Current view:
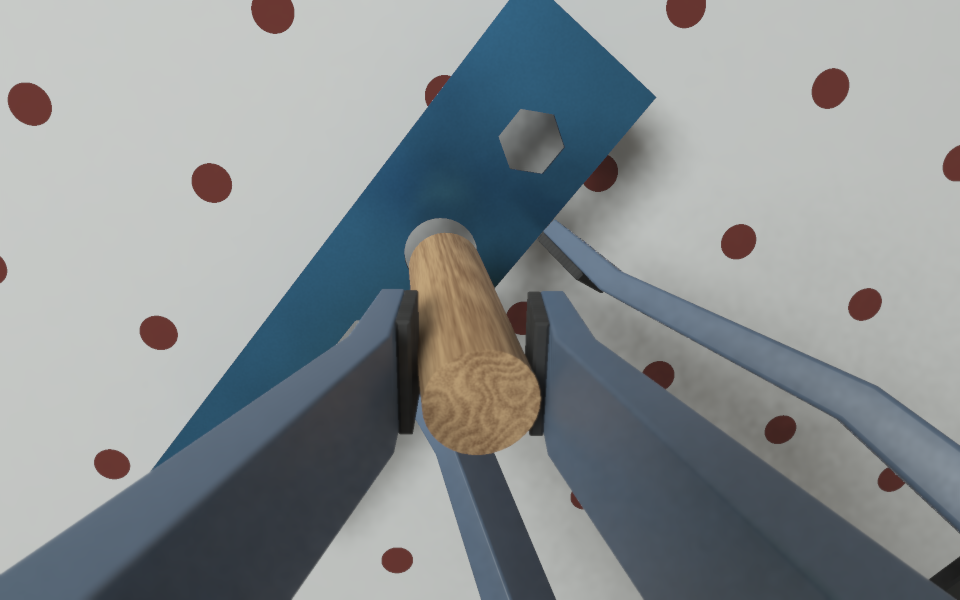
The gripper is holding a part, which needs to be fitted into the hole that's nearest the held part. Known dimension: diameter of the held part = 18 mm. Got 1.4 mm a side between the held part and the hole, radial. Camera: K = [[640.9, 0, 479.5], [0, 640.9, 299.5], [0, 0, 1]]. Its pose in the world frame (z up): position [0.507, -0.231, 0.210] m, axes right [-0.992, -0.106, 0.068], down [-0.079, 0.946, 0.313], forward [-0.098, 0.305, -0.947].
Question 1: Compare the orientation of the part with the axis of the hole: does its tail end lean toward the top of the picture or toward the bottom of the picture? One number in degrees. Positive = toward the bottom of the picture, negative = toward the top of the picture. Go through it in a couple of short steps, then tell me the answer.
Tip at (445, 268)
50 mm back along its center line: (468, 355)
If it were straight, that would be at (450, 344)
The difference has a component of 11.1 px toward the bottom of the picture
At about 5.32 px/mm, that's 11.1 / 5.32 = 2.1 mm
Its tail end leans asin(2.1 / 50) = 2° that way, so its tip points toward the top of the picture
Answer: 2

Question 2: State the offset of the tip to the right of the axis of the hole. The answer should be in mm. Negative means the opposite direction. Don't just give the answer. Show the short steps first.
Tip at (445, 268), hole at (440, 254)
Gap along the axis ≈ 24.3 mm
Pushed straight in, it lands at (443, 245)
Its miss has a component of 3.1 px to the right
Scale that way ≈ 3.53 px/mm
Offset = 3.1 / 3.53 = 0.9 mm
Answer: 0.9

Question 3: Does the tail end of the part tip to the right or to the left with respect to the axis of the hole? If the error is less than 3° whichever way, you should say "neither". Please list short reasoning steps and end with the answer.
Tip at (445, 268)
50 mm back along its center line: (468, 355)
If it were straight, that would be at (450, 344)
The difference has a component of 18.4 px to the right
At about 5.75 px/mm, that's 18.4 / 5.75 = 3.2 mm
Its tail end leans asin(3.2 / 50) = 4° that way, so its tip points to the left
Answer: Right

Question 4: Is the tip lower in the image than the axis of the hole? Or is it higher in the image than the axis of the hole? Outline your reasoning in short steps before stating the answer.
Tip at (445, 268), hole at (440, 254)
Gap along the axis ≈ 24.3 mm
Pushed straight in, it lands at (443, 245)
Its miss has a component of 8.9 px toward the top of the picture
Scale that way ≈ 3.43 px/mm
Offset = 8.9 / 3.43 = 2.6 mm
Answer: Higher

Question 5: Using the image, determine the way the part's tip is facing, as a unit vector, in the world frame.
[0.07, -0.03, -1.00]

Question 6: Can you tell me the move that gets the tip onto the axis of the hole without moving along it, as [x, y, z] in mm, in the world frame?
[0.6, 2.7, 0.0]

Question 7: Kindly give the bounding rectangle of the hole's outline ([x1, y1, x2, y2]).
[404, 218, 477, 288]

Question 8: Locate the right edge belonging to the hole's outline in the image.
(477, 253)

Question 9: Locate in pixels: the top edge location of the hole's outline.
(440, 218)

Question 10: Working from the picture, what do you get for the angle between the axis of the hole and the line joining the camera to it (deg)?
14°

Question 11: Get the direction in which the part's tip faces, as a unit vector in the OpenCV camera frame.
[-0.13, -0.35, 0.93]
